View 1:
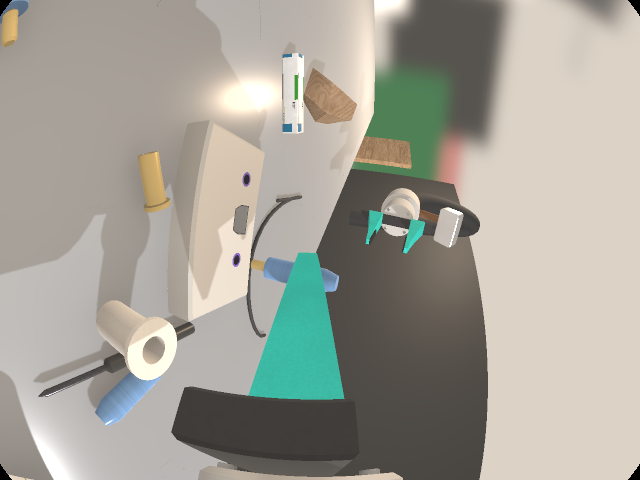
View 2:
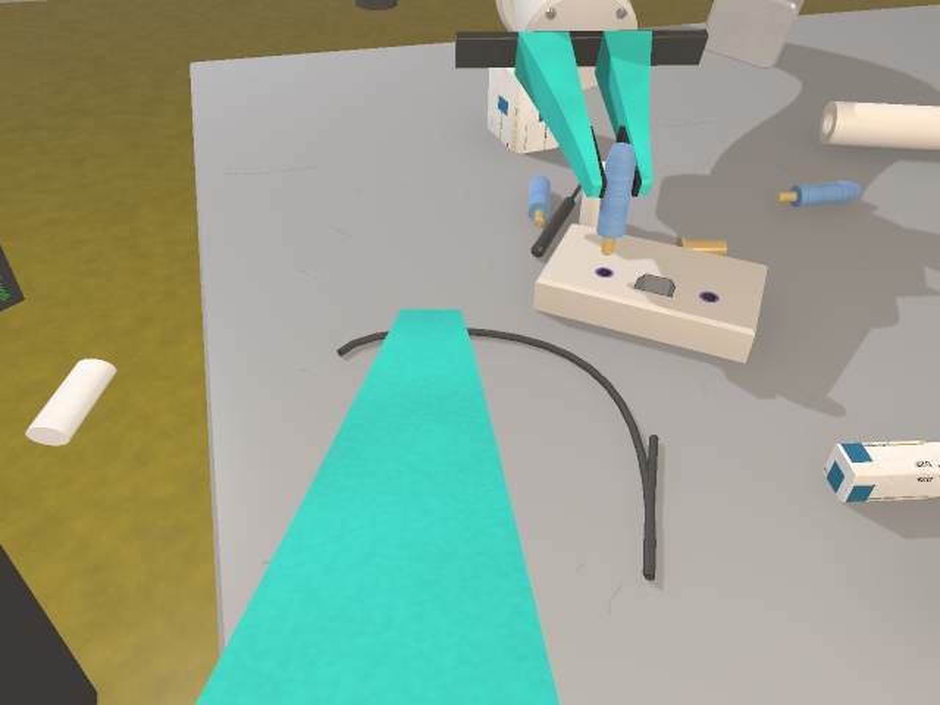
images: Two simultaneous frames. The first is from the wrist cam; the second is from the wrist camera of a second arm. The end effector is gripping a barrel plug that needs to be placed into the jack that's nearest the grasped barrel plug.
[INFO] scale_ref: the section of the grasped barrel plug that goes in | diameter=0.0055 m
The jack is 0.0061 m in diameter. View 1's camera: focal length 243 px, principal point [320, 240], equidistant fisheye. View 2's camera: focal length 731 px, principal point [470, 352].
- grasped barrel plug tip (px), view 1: [252, 263]
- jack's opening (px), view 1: [236, 259]
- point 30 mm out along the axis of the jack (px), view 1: [282, 270]
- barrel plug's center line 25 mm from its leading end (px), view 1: [291, 273]
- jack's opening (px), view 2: [604, 272]
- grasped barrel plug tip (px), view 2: [607, 253]
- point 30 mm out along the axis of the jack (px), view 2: [613, 214]
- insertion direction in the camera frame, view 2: [-0.02, 0.77, 0.64]
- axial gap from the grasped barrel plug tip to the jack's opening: 10.7 mm
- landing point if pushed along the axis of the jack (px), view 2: [603, 273]
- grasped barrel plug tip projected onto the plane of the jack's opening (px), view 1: [237, 259]
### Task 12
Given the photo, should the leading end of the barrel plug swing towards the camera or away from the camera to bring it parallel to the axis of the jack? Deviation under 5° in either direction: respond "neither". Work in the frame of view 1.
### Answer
neither
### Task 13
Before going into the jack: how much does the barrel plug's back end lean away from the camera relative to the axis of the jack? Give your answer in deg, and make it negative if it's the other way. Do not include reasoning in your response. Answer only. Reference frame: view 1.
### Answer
-1
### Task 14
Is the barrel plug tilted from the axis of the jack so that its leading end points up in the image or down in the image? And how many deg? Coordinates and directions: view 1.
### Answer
1° up
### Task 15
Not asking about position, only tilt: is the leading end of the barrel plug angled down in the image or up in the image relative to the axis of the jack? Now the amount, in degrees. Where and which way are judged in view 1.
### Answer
1° up
